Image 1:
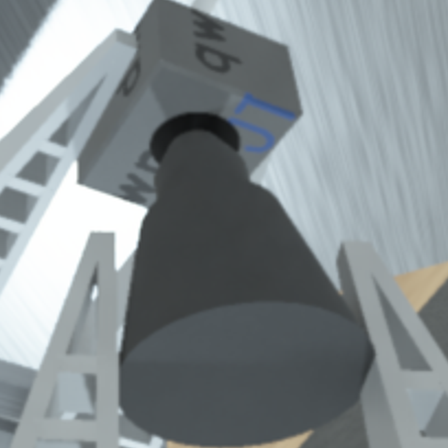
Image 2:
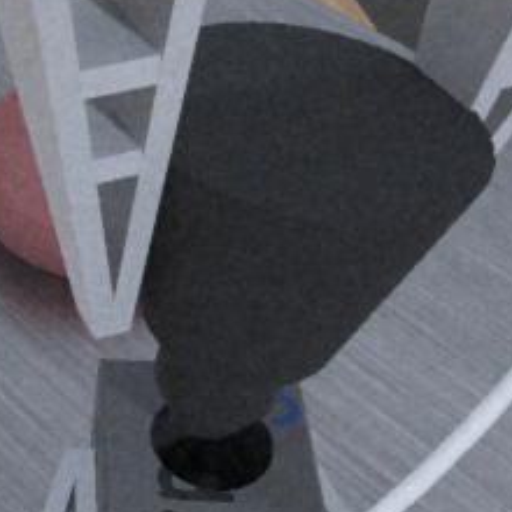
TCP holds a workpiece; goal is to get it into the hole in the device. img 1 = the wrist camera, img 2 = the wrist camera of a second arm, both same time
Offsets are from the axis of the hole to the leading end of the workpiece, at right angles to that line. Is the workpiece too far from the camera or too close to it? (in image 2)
Too far from the camera, by 1 mm.

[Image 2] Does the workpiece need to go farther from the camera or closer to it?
Closer to the camera, by 1 mm.

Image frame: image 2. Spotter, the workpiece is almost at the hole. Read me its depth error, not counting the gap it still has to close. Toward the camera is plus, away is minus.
-1 mm

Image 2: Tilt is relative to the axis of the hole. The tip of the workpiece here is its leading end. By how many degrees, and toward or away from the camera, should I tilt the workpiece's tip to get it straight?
3.2 degrees, away from the camera.

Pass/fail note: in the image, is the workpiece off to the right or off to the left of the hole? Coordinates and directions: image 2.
Off to the left

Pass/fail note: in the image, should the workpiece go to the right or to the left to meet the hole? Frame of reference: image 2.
To the right

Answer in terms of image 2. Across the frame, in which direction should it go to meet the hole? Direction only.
right

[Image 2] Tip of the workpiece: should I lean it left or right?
Right.

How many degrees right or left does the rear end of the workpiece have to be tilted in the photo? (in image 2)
3.5° left.
